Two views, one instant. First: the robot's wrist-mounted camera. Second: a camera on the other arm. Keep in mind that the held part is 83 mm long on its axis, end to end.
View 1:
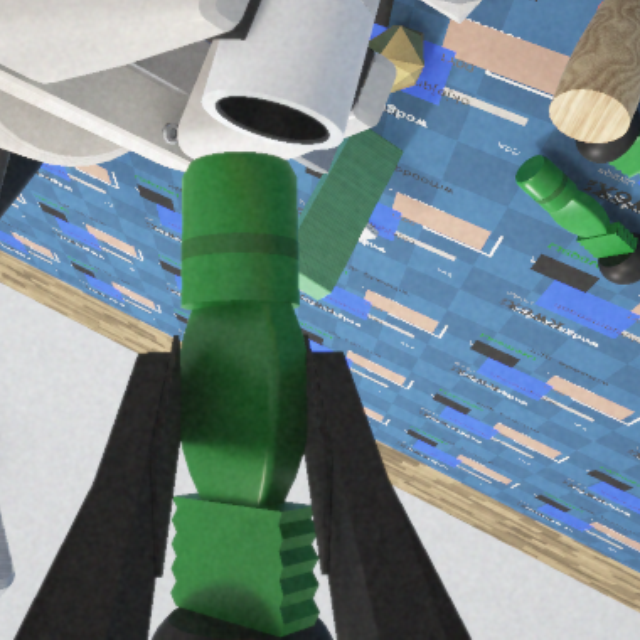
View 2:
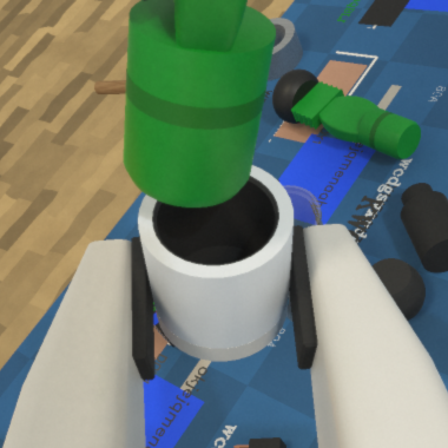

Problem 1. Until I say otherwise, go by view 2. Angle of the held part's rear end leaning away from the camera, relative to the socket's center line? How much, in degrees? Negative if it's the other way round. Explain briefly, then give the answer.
If it were straight, the held part would be seen about 44° from end-on
It's seen about 57° from end-on
Its rear end leans 57 - 44 = 13° further from the camera, so its leading end points nearer to the camera
So: 13

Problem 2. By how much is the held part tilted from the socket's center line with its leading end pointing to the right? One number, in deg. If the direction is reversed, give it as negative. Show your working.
Leading end at (186, 174)
20 mm back along its center line: (200, 43)
If it were straight, that would be at (173, 61)
The difference has a component of 28.9 px to the right
At about 7.91 px/mm, that's 28.9 / 7.91 = 3.7 mm
Its rear end leans asin(3.7 / 20) = 11° that way, so its leading end points to the left
So: -11
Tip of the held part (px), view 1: (239, 166)
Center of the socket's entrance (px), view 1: (272, 121)
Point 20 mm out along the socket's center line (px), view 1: (240, 234)
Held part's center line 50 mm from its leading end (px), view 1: (241, 488)
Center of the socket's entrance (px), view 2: (215, 214)
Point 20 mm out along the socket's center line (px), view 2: (208, 118)
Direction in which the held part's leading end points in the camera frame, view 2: [-0.12, 0.74, 0.66]
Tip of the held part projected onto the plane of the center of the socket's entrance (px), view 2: (191, 216)
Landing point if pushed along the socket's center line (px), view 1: (255, 112)
